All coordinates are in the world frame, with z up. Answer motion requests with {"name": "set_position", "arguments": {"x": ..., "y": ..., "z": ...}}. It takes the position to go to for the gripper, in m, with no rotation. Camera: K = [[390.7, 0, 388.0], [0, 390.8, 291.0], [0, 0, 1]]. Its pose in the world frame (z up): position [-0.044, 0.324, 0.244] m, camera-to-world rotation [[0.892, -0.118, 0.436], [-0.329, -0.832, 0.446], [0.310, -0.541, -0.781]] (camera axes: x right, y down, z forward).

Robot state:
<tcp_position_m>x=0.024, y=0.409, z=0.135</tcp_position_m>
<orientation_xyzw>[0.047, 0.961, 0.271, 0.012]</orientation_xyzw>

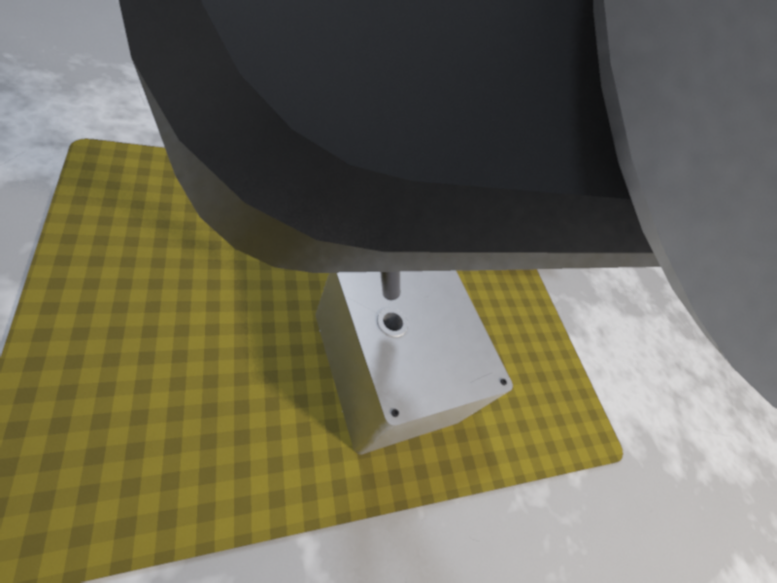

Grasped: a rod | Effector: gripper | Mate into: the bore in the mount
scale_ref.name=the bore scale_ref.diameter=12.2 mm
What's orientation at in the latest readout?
[0.047, 0.961, 0.271, 0.012]
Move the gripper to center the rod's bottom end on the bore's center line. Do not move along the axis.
{"name": "set_position", "arguments": {"x": 0.034, "y": 0.406, "z": 0.135}}
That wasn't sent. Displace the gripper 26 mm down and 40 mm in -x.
{"name": "set_position", "arguments": {"x": -0.016, "y": 0.409, "z": 0.109}}
